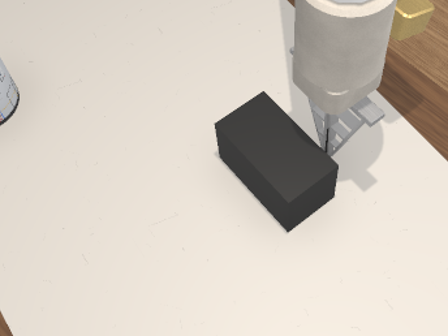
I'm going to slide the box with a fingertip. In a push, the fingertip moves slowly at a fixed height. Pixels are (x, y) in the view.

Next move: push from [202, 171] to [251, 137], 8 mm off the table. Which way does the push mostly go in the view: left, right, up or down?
right

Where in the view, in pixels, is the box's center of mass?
[275, 161]

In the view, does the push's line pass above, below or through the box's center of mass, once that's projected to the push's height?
Above it

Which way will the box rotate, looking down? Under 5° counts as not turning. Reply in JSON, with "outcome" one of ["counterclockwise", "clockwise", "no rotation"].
{"outcome": "clockwise"}
